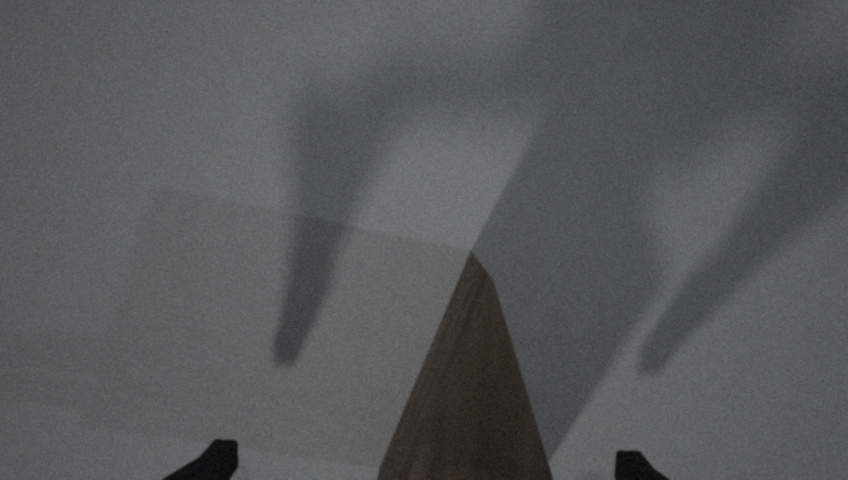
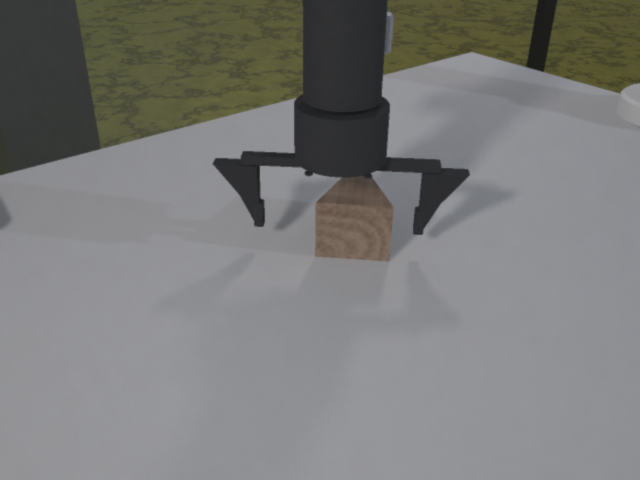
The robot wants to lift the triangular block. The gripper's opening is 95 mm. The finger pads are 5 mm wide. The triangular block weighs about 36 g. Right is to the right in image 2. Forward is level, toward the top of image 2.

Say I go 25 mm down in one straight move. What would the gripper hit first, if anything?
The table
